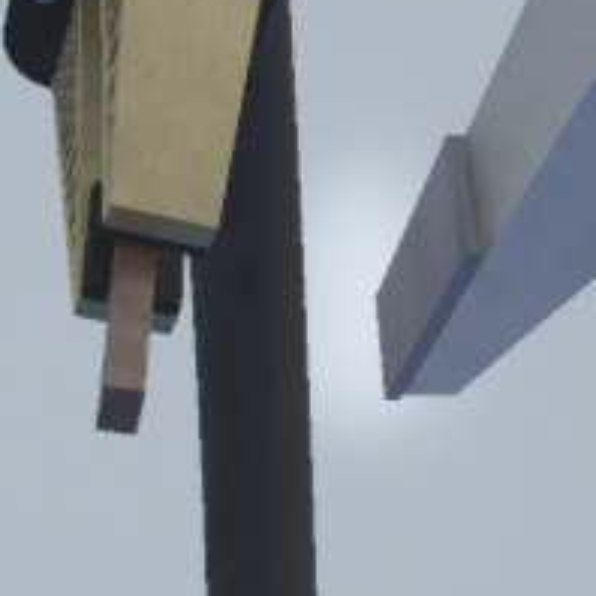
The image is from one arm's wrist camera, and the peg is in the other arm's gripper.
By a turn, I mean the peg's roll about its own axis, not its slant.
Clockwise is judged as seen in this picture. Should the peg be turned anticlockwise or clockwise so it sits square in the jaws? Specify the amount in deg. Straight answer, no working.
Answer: Clockwise, 8°
